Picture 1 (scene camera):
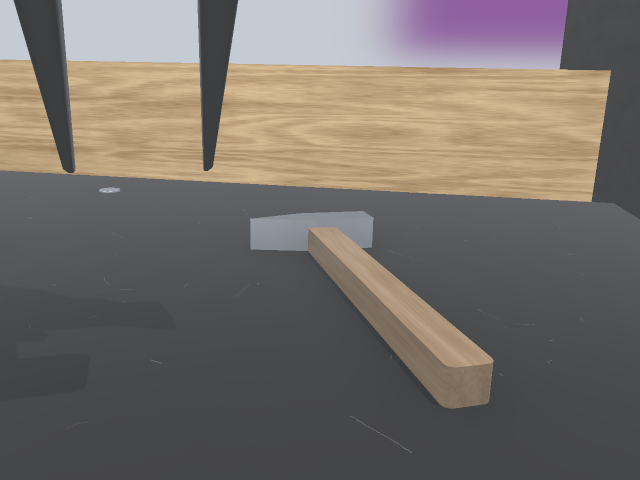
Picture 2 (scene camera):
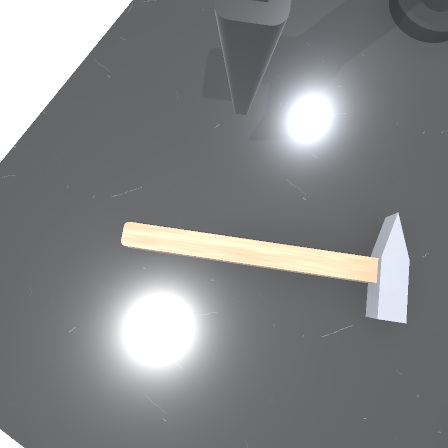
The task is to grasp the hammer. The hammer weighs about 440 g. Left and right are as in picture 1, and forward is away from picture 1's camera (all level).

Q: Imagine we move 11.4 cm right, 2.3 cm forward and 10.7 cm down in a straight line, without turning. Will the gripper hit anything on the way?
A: Yes
